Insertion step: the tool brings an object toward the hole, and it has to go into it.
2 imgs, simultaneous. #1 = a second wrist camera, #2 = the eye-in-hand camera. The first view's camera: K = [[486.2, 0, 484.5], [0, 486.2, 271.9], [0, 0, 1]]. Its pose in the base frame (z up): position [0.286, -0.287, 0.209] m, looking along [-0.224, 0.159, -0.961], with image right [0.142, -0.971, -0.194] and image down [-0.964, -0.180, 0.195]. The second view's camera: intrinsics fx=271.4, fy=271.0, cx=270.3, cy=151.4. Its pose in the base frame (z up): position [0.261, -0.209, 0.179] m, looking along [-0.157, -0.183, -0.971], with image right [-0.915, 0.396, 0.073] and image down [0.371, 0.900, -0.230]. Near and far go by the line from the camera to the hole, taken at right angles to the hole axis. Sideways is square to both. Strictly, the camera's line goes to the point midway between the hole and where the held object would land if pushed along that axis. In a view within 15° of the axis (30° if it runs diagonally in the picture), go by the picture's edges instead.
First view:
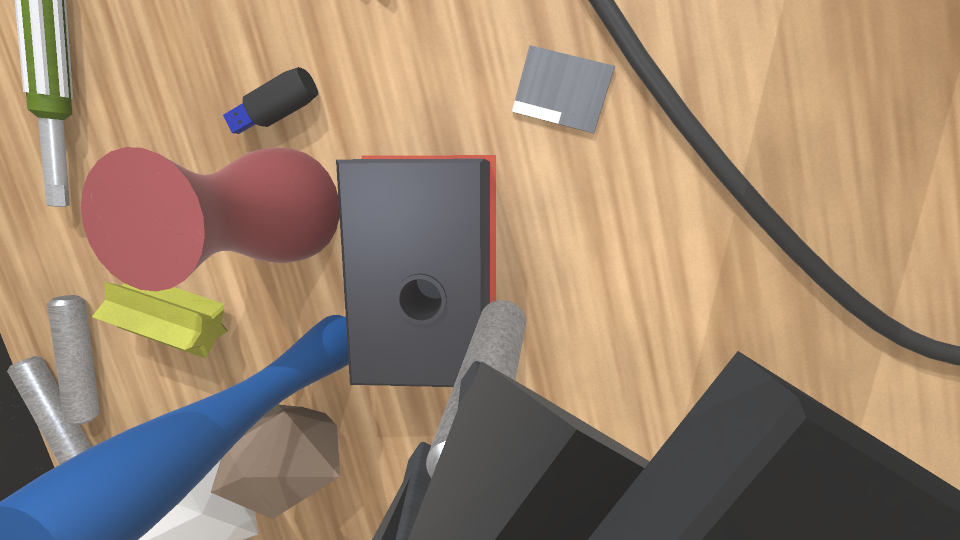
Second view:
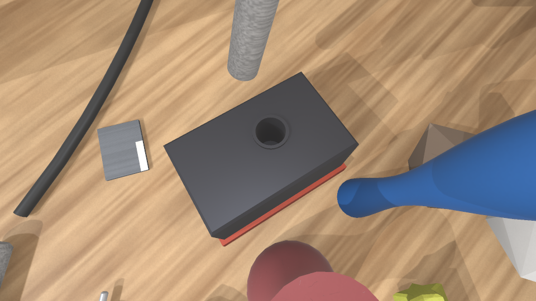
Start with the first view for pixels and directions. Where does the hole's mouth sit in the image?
(420, 299)
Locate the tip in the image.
(503, 317)
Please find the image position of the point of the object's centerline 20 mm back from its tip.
(494, 351)
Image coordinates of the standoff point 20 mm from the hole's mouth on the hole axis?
(407, 316)
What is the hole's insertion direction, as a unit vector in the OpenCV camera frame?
[0.06, -0.20, 0.98]
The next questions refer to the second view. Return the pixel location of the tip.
(242, 70)
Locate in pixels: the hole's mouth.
(270, 131)
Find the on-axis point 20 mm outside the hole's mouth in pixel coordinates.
(270, 110)
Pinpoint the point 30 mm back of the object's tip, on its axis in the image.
(252, 20)
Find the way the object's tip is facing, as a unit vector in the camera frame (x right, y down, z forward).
[-0.23, 0.34, 0.91]
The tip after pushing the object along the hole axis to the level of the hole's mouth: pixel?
(244, 84)
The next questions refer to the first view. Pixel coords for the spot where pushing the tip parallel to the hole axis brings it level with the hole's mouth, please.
(504, 307)
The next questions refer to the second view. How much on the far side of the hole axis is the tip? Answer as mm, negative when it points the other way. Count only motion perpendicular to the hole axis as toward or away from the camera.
26.7
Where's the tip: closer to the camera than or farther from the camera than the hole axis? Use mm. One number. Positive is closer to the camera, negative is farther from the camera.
-26.7
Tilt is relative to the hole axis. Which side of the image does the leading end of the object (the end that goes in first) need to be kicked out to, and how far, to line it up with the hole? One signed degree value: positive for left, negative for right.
-12.9°
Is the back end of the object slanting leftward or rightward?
It slants rightward.
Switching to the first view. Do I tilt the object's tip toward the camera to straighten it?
No.
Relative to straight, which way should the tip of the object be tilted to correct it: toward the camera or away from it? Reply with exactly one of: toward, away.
away
